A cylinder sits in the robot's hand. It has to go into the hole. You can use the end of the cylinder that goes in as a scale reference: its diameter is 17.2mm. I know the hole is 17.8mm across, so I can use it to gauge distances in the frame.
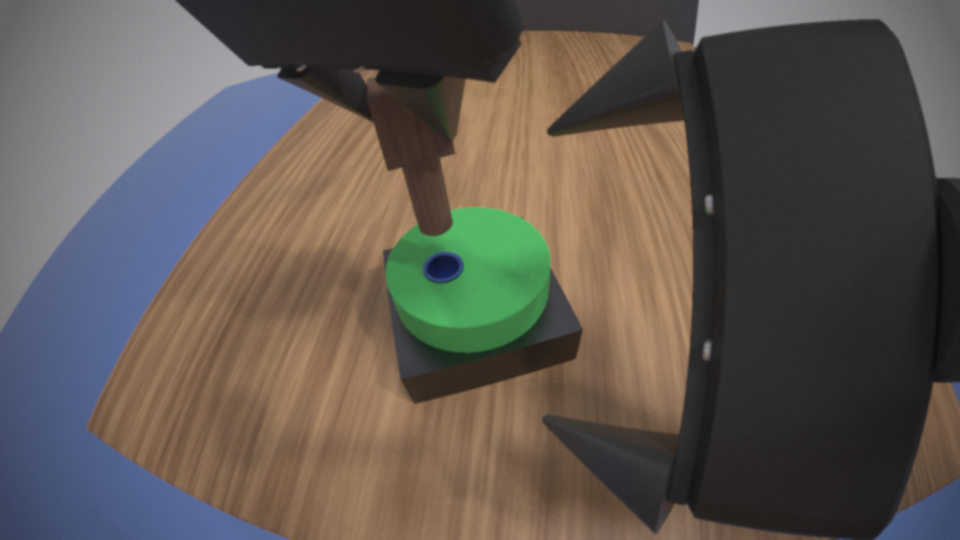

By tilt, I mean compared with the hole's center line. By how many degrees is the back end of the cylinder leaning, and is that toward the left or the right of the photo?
2°, toward the left.

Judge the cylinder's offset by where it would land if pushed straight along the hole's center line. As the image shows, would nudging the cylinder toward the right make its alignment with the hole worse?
Yes

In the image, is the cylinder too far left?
No
